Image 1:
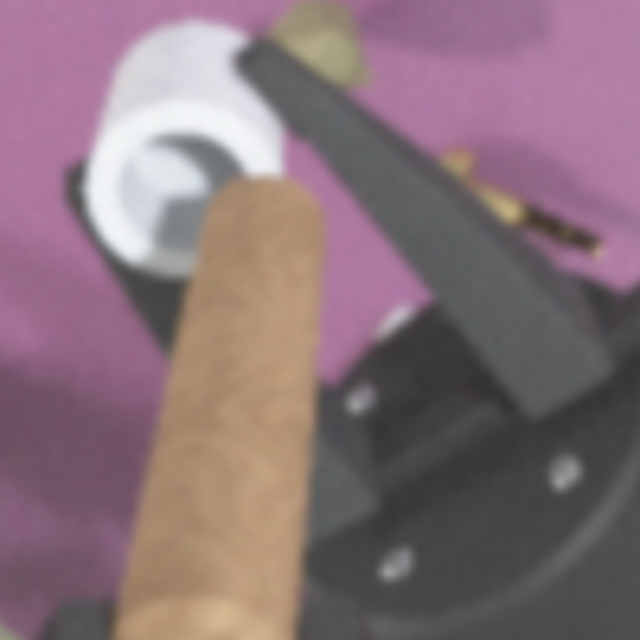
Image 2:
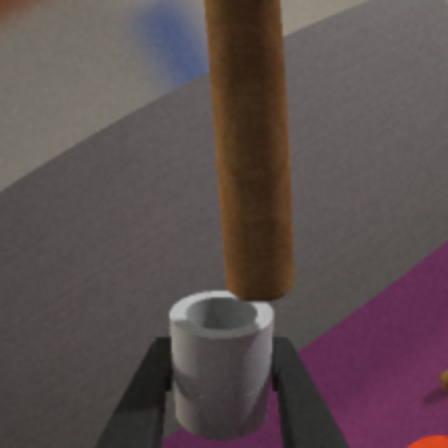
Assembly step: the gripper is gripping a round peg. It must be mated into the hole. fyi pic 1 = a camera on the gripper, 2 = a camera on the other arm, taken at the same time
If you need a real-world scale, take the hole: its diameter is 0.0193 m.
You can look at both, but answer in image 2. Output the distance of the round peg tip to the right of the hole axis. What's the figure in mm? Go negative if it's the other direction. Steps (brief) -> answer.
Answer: Tip at (260, 291), hole at (221, 312)
Gap along the axis ≈ 9.2 mm
Pushed straight in, it lands at (259, 324)
Its miss has a component of 37.9 px right
Scale that way ≈ 3.86 px/mm
Offset = 37.9 / 3.86 = 9.8 mm
Answer: 9.8

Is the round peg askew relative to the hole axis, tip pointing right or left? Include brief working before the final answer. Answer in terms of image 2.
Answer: Tip at (260, 291)
50 mm back along its center line: (248, 81)
If it were straight, that would be at (264, 80)
The difference has a component of 15.9 px left
At about 4.56 px/mm, that's 15.9 / 4.56 = 3.5 mm
Its tail end leans asin(3.5 / 50) = 4° that way, so its tip points right
Answer: right

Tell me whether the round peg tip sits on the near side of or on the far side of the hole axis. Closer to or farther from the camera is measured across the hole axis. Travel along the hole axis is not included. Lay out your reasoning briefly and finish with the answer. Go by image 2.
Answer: Image 2: tip at (260, 291), hole at (221, 312)
Image 1: tip at (266, 221), hole at (184, 192)
Let g be the gap along the axis, d the offset away from image 2's camera, and s the offset to the right in image 2
s ≈ 9.8 mm
In image 2 it looks 5.0 mm out along the axis: 0.89 g + 0.45 d - 0.02 s = 5.0
In image 1 it looks 2.3 mm out along the axis: 0.44 g - 0.66 d - 0.61 s = 2.3
Solving: g = 9.1 mm, d = -6.5 mm
Answer: near side
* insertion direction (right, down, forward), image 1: [0.06, -0.51, 0.86]
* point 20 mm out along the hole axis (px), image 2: (221, 240)
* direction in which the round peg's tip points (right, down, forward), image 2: [0.07, 0.94, 0.33]
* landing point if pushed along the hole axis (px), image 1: (267, 191)

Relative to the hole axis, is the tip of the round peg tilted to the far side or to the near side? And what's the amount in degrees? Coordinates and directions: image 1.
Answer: 2° to the near side

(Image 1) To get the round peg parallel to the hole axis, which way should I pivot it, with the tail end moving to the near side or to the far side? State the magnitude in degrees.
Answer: 2° to the near side
